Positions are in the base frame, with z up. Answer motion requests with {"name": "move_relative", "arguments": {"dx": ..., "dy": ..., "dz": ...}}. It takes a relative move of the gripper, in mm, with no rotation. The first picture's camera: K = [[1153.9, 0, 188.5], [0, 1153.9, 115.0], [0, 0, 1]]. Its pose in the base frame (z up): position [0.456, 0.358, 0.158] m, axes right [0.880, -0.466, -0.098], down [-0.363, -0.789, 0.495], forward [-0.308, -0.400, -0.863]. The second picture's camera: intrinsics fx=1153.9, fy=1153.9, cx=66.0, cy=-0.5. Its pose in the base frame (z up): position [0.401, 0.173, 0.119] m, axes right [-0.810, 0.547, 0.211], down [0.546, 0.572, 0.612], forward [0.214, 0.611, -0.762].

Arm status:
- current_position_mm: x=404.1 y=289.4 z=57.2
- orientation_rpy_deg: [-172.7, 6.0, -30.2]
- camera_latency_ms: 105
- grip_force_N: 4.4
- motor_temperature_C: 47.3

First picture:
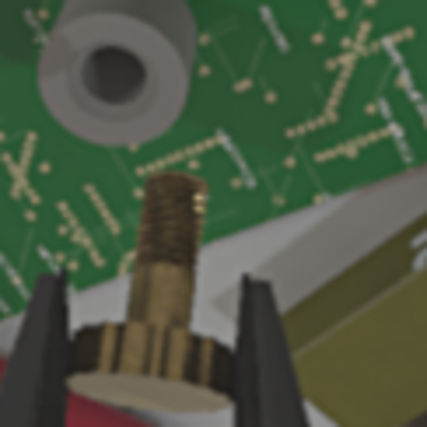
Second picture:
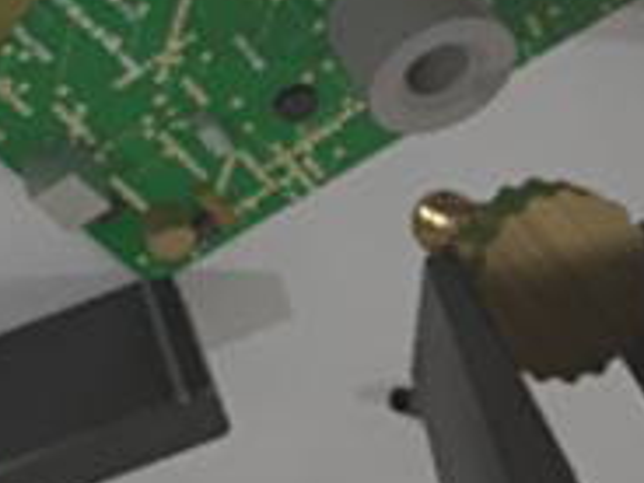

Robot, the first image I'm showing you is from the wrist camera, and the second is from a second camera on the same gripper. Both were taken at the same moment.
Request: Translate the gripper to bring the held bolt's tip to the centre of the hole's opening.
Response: {"name": "move_relative", "arguments": {"dx": -9.7, "dy": 6.4, "dz": -22.8}}
